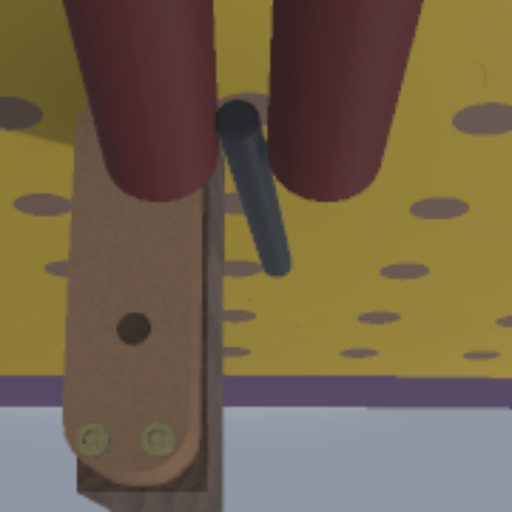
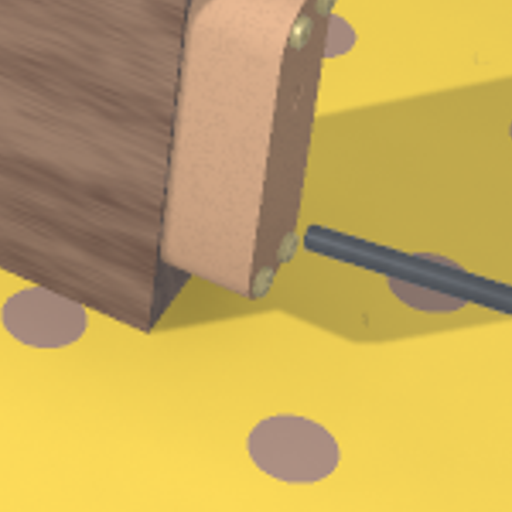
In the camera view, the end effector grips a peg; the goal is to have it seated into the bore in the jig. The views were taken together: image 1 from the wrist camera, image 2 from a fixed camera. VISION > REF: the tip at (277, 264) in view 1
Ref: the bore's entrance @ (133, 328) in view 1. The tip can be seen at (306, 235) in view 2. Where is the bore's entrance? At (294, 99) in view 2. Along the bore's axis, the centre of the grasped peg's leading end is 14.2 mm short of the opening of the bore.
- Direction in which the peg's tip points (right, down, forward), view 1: [0.11, 0.08, 0.99]
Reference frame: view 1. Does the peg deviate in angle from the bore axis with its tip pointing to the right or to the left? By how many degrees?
Right, 4 degrees
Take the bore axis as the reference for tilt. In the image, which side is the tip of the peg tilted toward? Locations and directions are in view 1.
Right
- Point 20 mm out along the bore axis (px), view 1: (113, 293)
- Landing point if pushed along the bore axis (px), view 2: (230, 204)
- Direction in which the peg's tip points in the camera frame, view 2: [-0.84, -0.25, 0.48]
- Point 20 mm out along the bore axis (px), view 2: (401, 141)
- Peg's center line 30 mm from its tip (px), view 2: (480, 290)
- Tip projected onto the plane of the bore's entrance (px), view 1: (278, 291)
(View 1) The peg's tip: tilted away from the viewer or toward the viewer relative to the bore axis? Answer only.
Away
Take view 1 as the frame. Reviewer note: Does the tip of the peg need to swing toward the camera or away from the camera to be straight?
The tip needs to swing 3° toward the camera.
